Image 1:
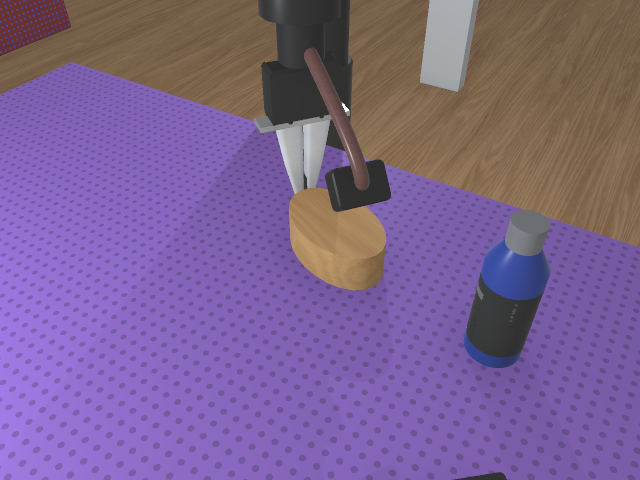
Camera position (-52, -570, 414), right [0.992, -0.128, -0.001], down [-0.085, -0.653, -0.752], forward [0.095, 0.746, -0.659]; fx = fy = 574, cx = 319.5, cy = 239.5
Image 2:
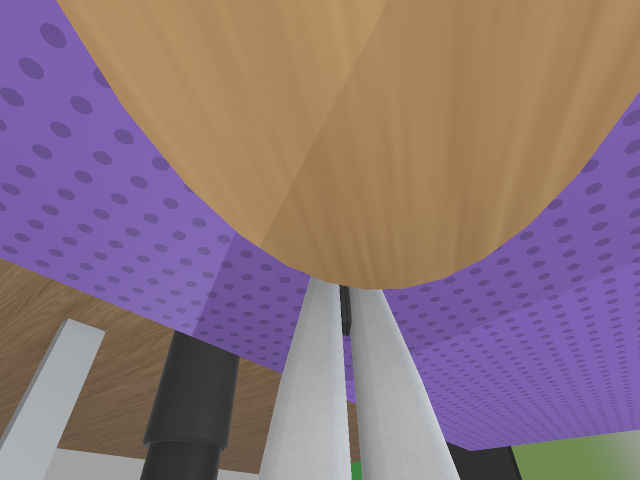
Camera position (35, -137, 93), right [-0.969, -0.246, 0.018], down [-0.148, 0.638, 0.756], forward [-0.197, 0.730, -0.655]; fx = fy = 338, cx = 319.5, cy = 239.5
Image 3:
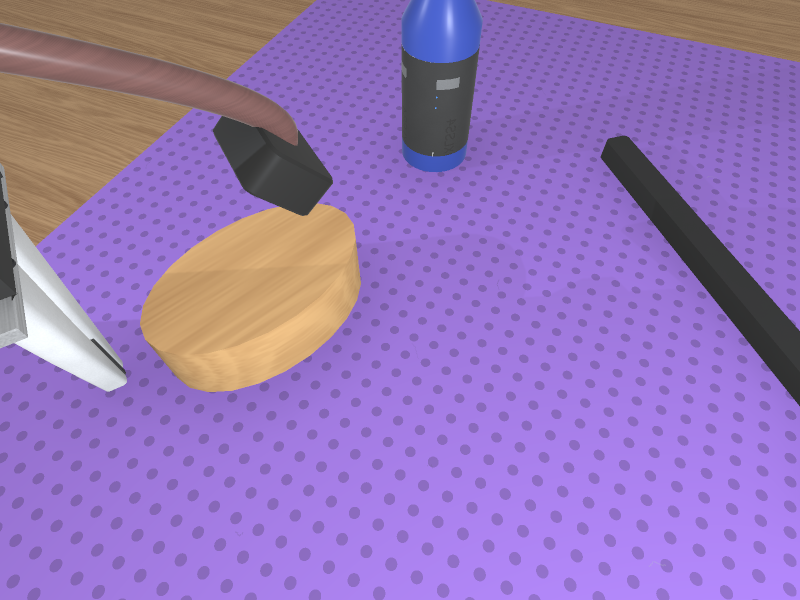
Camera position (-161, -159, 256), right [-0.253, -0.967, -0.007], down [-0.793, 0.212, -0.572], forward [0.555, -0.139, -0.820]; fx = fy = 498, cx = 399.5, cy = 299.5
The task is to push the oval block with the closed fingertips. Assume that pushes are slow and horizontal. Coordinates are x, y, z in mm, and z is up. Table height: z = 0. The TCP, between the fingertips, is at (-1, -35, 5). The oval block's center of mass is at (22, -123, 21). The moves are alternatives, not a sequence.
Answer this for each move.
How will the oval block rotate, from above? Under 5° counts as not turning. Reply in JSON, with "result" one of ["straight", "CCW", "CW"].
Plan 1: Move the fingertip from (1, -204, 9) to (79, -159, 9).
{"result": "CCW"}
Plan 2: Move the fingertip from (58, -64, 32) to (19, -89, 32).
{"result": "CCW"}
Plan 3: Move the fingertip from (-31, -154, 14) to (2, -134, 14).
{"result": "straight"}
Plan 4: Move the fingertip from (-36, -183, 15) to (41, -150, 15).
{"result": "CCW"}
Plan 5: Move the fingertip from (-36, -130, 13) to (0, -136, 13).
{"result": "CCW"}
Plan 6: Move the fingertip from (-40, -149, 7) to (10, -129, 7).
{"result": "straight"}
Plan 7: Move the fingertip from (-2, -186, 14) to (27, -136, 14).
{"result": "CCW"}
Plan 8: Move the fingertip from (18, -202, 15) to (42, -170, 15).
{"result": "CCW"}
